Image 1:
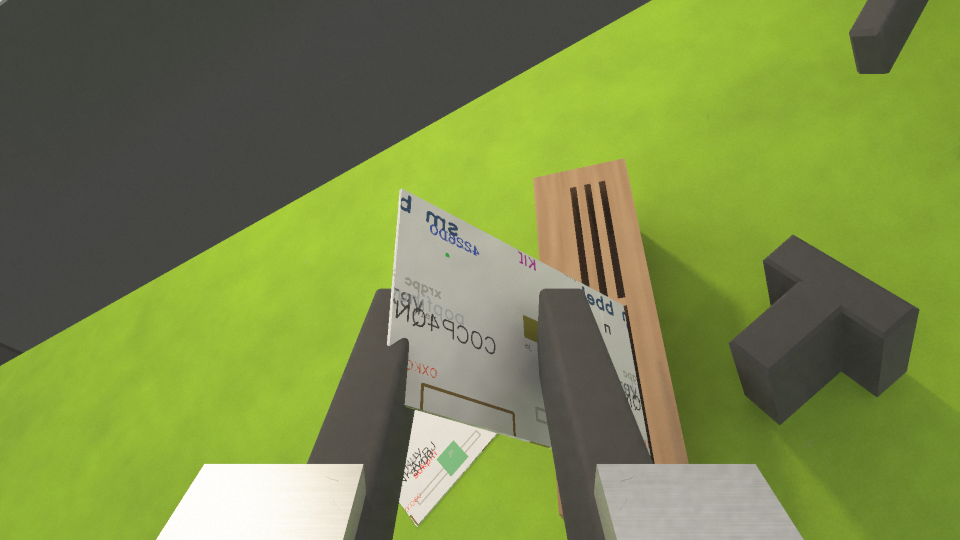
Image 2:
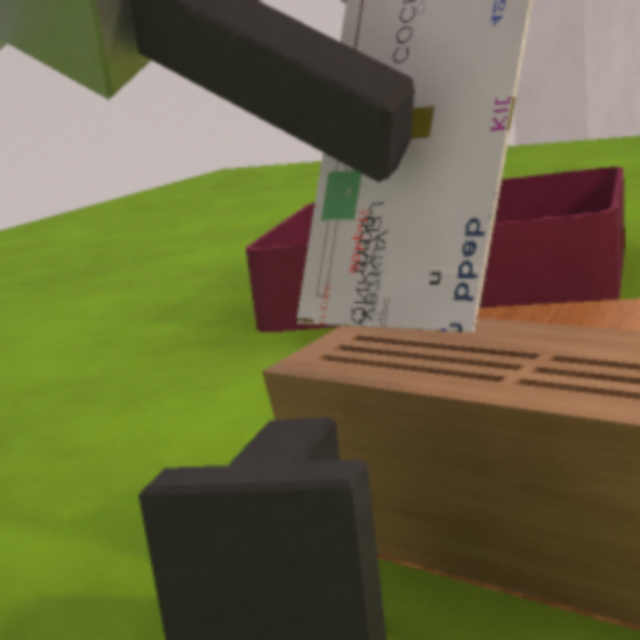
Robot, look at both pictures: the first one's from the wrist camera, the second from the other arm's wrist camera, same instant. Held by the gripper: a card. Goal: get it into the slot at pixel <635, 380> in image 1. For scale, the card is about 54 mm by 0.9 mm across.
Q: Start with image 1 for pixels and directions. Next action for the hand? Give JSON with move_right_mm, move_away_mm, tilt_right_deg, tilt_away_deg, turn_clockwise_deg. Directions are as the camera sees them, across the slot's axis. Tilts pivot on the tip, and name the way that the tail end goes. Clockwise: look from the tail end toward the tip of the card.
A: {"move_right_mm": 0.0, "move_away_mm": 5.2, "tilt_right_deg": 32, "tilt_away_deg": 0, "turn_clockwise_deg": 0}
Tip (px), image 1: x=636, y=384
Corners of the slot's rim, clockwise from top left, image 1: x=619, y=306, x=626, y=305, x=655, y=470, x=646, y=471
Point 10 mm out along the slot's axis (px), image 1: x=632, y=366
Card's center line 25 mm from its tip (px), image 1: x=580, y=360
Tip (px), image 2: x=379, y=327
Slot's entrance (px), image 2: x=405, y=367
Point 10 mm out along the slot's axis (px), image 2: x=396, y=324
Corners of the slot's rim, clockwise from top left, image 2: x=316, y=359, x=323, y=354, x=507, y=376, x=499, y=382
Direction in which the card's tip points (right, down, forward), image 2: [-0.15, 0.98, 0.15]
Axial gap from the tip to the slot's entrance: 9 mm
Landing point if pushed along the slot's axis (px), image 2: x=387, y=365
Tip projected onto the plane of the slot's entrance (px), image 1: x=639, y=396
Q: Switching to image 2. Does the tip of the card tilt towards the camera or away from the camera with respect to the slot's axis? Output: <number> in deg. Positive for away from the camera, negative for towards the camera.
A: -24
